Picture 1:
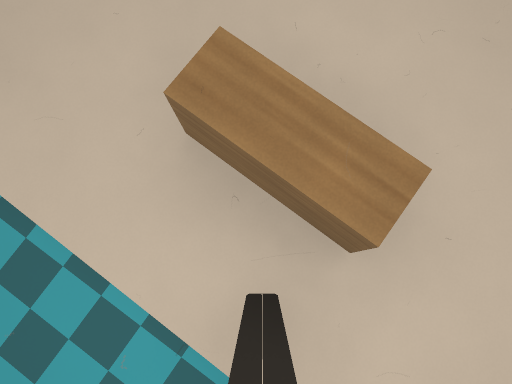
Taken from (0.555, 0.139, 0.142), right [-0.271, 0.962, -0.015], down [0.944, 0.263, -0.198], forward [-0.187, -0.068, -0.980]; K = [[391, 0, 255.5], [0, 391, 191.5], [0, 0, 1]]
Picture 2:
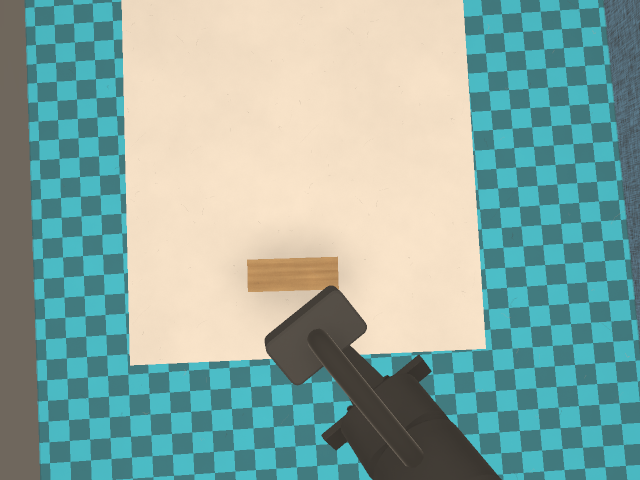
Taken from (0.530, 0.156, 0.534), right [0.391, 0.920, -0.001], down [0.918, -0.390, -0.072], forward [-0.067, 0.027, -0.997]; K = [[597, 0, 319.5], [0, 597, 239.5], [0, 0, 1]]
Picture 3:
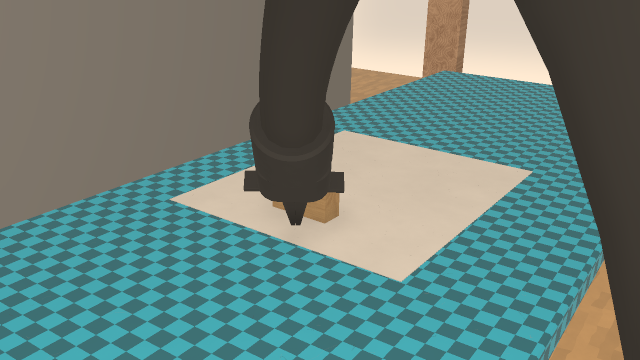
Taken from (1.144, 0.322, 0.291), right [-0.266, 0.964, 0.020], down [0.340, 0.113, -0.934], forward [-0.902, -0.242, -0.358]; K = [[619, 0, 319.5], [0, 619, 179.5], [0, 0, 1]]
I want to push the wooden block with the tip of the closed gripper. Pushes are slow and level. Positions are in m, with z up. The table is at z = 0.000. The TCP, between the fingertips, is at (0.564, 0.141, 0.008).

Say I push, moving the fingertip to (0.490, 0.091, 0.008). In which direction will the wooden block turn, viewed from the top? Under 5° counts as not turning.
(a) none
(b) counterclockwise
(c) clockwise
c

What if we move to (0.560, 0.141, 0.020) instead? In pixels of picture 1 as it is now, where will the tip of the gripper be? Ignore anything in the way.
(265, 289)
